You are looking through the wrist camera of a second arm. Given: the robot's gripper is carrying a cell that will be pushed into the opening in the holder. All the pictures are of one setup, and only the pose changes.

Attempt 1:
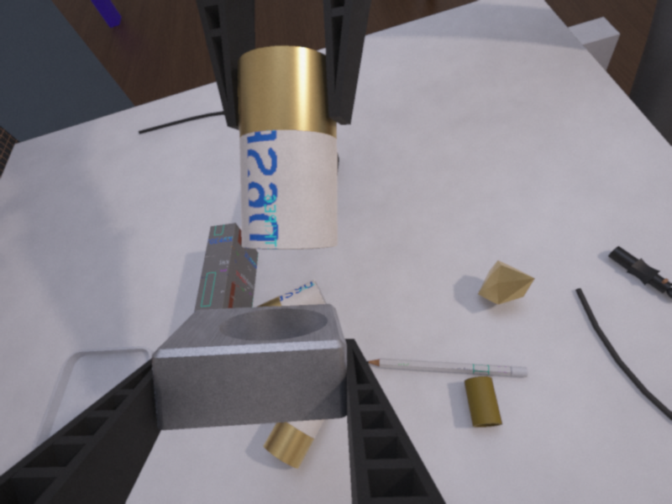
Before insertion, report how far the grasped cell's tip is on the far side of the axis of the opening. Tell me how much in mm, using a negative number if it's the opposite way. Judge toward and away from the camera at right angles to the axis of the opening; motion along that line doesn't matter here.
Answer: 13.9

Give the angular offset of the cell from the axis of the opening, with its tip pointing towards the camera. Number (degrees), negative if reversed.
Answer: 2
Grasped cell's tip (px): [290, 246]
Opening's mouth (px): [274, 322]
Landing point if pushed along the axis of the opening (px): [293, 309]
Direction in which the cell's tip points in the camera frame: [0.01, 1.00, 0.08]

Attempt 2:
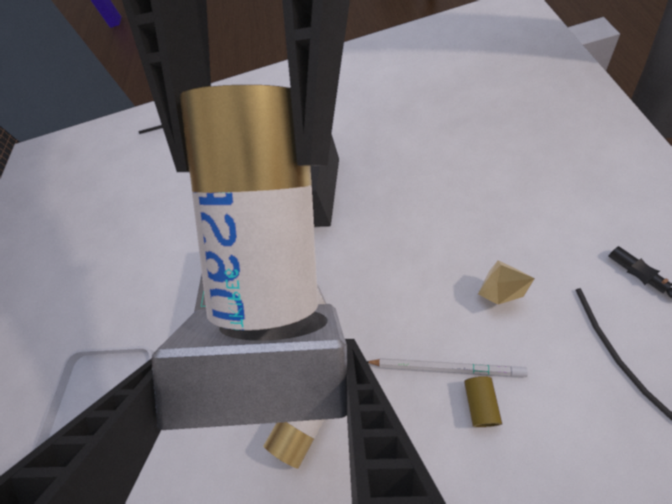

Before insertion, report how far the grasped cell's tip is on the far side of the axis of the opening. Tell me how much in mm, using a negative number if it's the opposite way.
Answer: -5.6

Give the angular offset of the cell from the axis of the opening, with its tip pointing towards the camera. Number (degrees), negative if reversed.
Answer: -5
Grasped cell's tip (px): [263, 308]
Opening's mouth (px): [274, 322]
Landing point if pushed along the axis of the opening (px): [264, 328]
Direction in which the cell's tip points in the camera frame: [0.04, 0.97, 0.22]

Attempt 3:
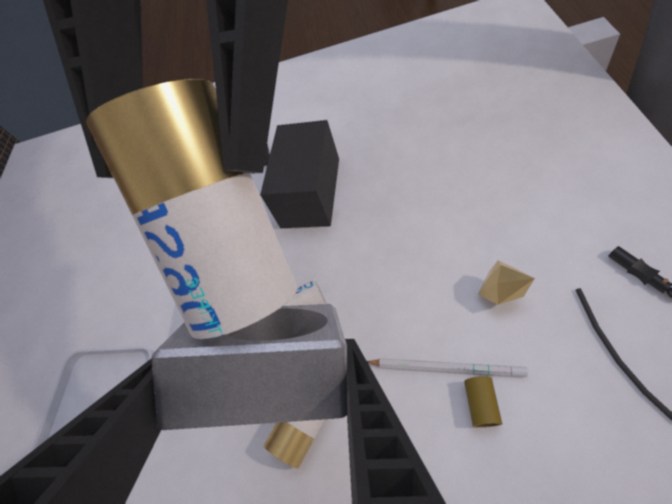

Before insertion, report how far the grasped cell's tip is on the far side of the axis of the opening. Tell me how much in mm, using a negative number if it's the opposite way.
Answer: -7.6

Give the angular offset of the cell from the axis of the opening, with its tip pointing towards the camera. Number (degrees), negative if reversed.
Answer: -3
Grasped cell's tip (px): [245, 309]
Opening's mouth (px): [274, 322]
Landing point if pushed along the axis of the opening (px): [246, 332]
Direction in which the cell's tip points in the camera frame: [0.35, 0.91, 0.22]
